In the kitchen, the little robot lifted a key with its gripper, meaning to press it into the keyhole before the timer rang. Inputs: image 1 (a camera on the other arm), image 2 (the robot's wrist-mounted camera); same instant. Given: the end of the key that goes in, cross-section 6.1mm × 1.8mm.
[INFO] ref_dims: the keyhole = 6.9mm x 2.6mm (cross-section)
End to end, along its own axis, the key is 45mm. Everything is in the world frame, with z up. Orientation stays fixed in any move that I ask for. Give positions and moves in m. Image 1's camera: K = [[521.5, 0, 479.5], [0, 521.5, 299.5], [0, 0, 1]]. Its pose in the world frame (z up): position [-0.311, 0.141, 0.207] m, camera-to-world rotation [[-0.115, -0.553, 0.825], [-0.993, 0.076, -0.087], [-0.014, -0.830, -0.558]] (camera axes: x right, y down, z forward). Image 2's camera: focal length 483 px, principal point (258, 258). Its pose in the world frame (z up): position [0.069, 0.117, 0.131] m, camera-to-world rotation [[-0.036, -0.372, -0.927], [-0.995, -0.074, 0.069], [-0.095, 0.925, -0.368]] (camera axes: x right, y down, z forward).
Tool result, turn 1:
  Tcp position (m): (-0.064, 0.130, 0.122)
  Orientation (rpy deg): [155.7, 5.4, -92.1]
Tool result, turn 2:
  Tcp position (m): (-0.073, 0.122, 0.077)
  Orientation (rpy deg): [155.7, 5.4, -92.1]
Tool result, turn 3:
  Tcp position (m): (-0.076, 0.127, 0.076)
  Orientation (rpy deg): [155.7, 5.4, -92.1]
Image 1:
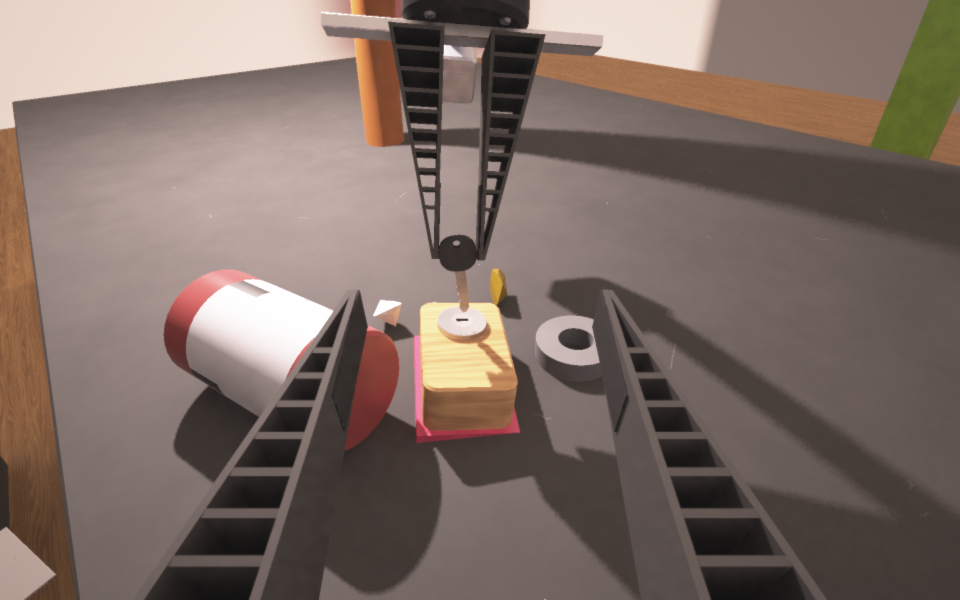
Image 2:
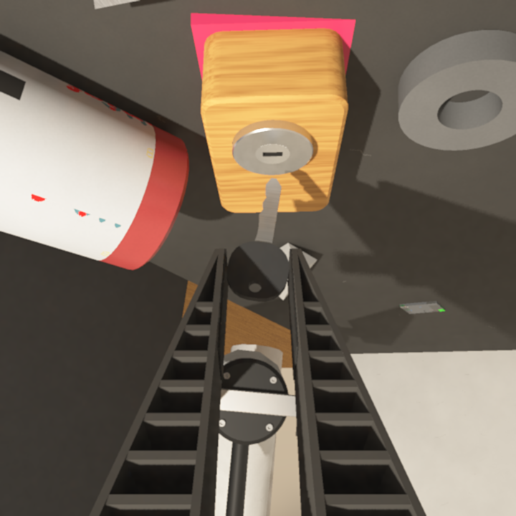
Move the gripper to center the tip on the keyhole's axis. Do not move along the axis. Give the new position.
(-0.073, 0.127, 0.076)
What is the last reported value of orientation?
[155.7, 5.4, -92.1]
